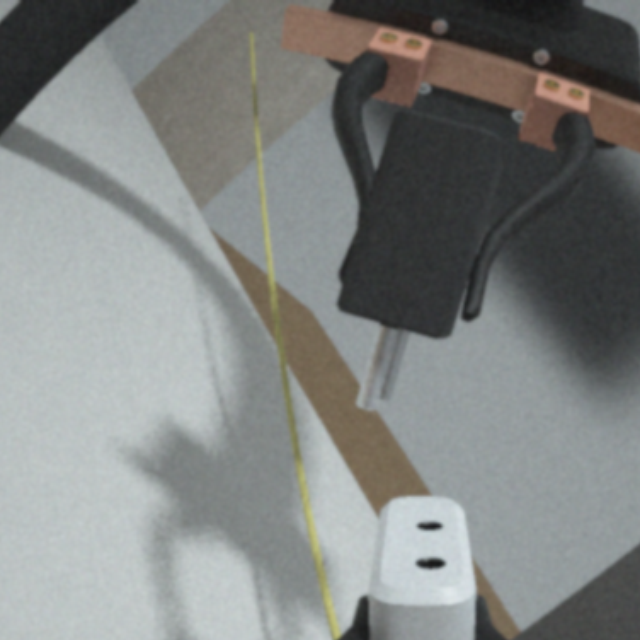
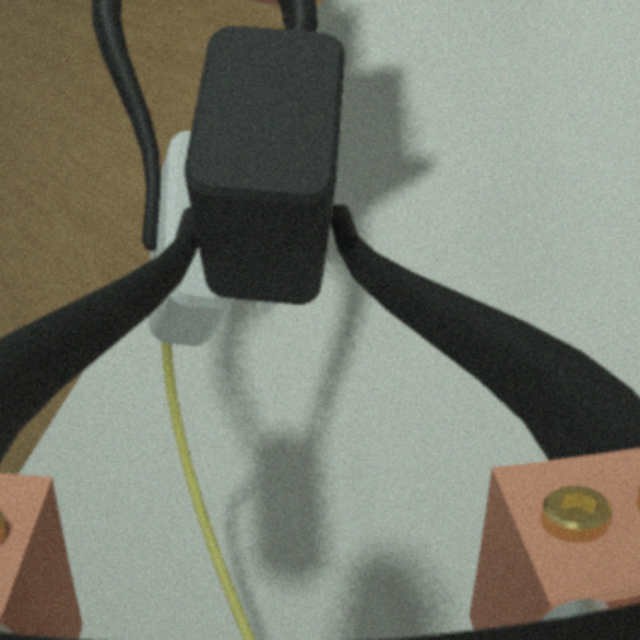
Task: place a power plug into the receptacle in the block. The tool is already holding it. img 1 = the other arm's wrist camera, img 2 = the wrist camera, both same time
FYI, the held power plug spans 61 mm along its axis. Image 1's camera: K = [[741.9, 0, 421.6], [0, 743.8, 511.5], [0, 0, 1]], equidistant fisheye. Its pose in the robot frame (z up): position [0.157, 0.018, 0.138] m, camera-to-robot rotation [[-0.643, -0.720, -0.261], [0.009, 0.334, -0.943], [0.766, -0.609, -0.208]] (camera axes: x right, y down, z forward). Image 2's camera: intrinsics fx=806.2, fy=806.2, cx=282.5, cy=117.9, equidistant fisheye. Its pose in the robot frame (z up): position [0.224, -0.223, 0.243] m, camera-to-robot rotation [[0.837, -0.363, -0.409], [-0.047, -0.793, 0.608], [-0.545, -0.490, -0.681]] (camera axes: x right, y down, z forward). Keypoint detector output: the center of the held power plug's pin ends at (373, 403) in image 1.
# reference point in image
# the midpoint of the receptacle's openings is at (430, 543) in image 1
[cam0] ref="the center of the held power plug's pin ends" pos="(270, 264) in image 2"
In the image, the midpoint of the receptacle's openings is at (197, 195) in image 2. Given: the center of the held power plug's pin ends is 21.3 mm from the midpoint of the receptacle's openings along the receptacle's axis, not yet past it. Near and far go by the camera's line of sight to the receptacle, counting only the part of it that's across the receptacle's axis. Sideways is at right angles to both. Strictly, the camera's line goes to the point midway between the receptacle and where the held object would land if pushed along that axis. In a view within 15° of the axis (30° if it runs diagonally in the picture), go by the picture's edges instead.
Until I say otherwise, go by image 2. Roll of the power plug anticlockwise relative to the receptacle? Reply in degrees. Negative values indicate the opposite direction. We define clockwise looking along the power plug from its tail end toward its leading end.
-7

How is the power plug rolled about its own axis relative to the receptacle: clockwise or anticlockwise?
clockwise

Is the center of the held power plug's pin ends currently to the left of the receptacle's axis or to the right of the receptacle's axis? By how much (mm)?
22.4 mm right

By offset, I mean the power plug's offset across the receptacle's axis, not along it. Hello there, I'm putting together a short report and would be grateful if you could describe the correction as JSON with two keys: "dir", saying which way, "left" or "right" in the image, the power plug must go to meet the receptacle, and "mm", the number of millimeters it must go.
{"dir": "left", "mm": 22.4}

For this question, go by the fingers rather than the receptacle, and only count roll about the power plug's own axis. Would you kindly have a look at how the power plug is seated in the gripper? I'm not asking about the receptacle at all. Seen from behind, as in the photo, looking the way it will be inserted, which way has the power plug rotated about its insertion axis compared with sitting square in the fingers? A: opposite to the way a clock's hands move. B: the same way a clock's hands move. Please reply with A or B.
B

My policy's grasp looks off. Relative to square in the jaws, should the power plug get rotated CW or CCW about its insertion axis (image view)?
CCW

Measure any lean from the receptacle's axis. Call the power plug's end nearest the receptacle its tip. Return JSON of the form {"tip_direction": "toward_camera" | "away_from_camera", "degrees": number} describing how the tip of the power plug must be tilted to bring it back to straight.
{"tip_direction": "toward_camera", "degrees": 10}

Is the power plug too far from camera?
No

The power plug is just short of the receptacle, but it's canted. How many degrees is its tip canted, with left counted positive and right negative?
-14°

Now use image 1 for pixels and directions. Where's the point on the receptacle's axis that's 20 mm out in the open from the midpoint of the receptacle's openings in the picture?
(430, 441)

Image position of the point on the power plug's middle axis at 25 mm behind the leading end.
(405, 294)

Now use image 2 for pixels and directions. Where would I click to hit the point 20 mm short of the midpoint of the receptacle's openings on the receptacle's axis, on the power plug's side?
(215, 152)

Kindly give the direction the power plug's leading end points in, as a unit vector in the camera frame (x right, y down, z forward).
[-0.01, 0.56, 0.83]

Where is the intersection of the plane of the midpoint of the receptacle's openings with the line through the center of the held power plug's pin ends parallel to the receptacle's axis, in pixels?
(245, 303)

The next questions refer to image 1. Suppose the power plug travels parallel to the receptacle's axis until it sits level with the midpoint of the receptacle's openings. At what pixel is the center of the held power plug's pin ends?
(375, 495)

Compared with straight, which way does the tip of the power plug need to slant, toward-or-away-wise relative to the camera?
Away from the camera

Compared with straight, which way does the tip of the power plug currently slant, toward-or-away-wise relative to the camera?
Toward the camera

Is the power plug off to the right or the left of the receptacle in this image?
The left

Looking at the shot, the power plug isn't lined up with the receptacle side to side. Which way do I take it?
Right
